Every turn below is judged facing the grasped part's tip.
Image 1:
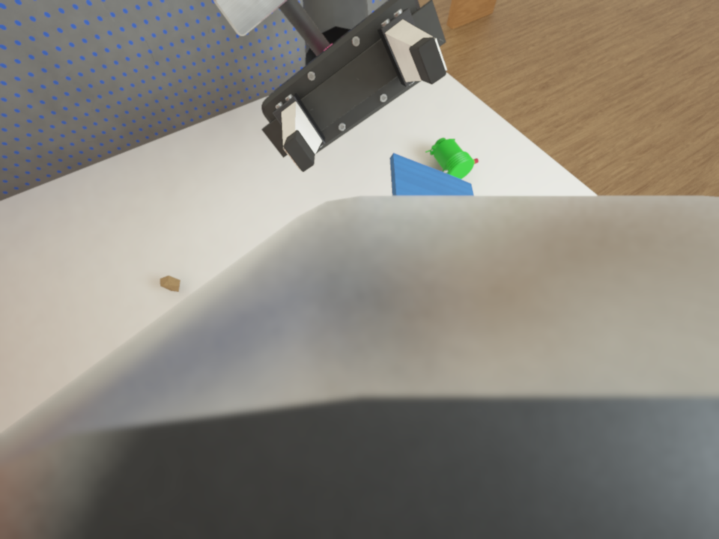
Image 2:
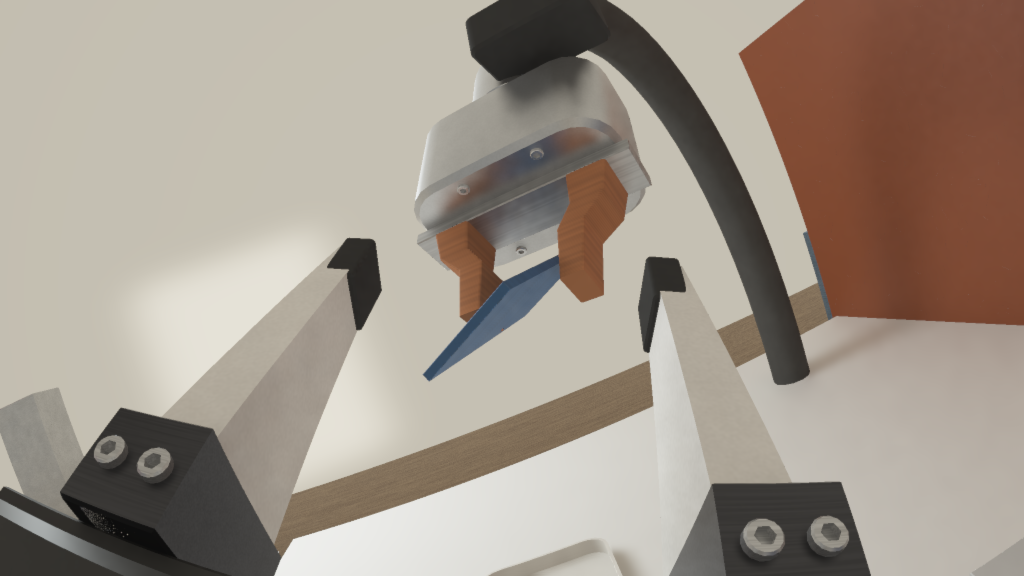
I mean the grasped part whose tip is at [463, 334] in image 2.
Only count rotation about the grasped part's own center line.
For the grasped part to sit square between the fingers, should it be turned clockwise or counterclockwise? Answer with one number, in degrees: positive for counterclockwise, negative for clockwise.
-25

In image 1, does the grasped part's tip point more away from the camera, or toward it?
Away

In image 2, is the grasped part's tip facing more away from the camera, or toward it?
Toward
